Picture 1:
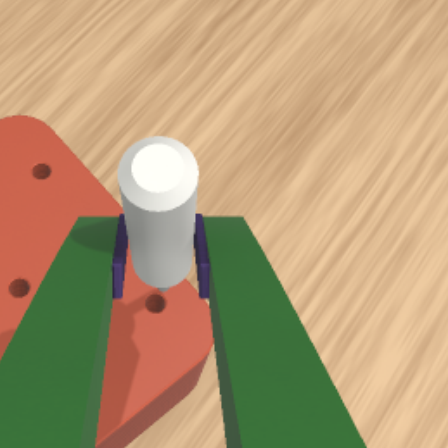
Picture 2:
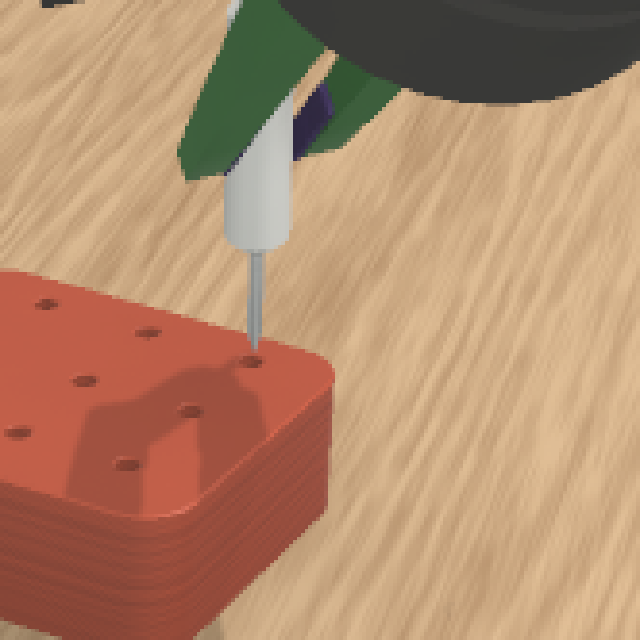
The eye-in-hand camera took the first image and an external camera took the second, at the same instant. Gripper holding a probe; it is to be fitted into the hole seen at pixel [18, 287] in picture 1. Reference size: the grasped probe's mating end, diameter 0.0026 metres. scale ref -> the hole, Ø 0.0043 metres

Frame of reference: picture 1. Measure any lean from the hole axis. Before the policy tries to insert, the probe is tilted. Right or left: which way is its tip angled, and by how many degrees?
Right, 6 degrees
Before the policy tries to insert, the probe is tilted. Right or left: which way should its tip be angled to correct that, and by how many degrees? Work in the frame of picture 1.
Left, 6 degrees
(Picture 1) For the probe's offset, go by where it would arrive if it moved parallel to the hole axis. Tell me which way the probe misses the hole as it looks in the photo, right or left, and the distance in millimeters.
Right, 31 millimeters
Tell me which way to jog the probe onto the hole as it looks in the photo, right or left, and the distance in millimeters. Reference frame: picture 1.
Left, 31 millimeters
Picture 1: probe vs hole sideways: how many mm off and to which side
31 mm, right
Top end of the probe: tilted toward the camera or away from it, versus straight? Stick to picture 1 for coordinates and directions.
Toward
